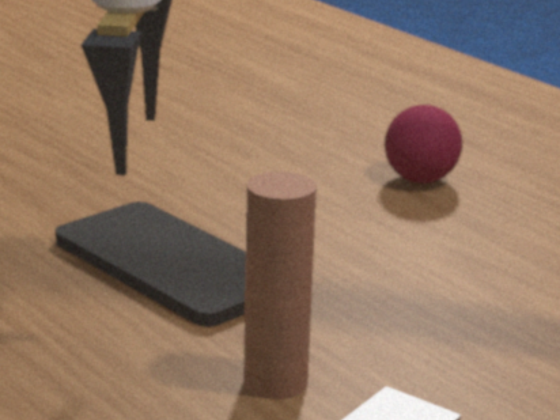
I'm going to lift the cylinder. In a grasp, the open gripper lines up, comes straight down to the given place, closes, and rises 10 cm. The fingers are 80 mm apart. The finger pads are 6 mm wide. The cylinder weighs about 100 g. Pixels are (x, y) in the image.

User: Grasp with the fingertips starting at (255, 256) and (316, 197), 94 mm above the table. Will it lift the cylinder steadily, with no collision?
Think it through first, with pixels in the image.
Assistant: Way in: clear.
The fingers overlap it by 22 mm from their tips.
Width at the pads: 34 mm
Once gripped, the pads press on it about 5° from head-on.
Weight: about 100 g
Center of mass: (278, 287), 4 mm horizontally from the middle of where it's gripped
The pads can hold that.
Answer: Yes
